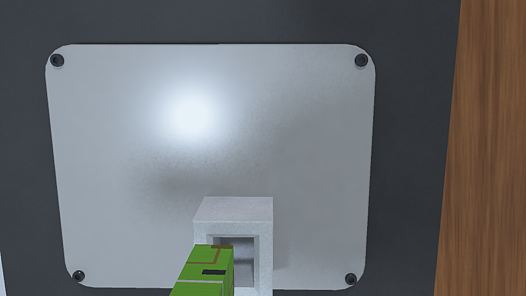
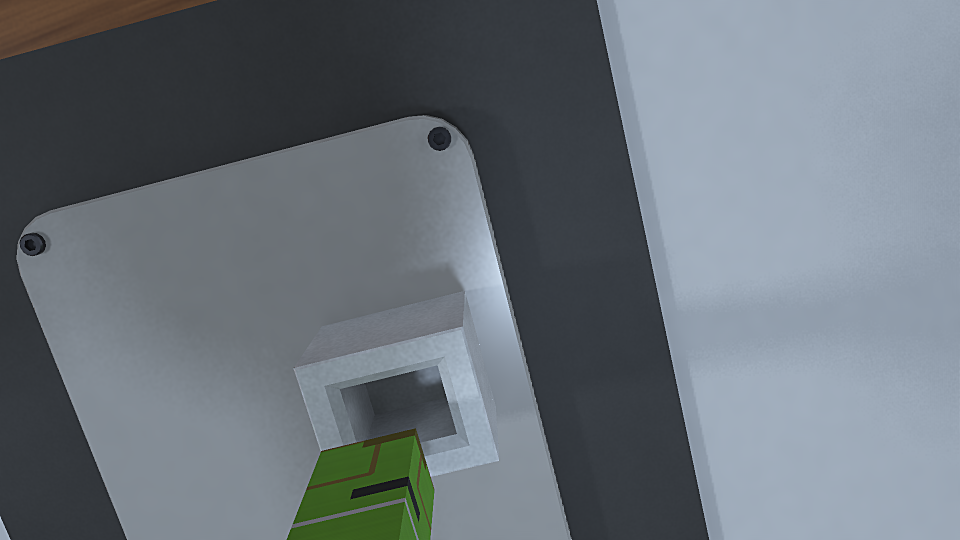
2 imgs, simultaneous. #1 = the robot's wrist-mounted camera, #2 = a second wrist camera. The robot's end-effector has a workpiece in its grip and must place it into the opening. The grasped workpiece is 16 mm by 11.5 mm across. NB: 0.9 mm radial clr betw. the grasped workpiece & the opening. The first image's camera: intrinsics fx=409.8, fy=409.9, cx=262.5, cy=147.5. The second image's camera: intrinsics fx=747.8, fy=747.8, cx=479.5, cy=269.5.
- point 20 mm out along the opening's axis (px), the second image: (383, 471)
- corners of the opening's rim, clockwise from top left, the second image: (337, 393), (437, 369), (456, 438), (359, 461)
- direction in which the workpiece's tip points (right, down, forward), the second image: [-0.01, -0.25, 0.97]
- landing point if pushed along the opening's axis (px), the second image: (385, 444)
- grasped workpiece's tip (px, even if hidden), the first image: (215, 268)
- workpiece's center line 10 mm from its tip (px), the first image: (209, 285)
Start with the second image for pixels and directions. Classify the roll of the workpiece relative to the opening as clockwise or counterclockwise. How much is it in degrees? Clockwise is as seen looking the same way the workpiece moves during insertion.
0 degrees
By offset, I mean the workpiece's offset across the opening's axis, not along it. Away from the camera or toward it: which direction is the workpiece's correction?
Toward the camera.
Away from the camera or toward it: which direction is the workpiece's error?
Away from the camera.
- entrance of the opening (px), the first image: (233, 265)
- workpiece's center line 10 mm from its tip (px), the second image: (371, 501)
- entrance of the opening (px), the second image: (397, 416)
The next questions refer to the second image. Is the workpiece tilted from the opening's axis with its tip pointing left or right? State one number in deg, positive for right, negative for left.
-1
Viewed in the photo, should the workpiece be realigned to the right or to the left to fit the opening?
Right
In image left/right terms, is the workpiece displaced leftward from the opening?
Yes
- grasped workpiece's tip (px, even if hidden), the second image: (378, 468)
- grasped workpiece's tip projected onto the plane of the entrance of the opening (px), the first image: (218, 255)
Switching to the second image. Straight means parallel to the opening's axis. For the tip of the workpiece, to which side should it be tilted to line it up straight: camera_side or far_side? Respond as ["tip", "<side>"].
["tip", "far_side"]
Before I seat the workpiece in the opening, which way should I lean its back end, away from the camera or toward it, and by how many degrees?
Toward the camera, by 2 degrees.
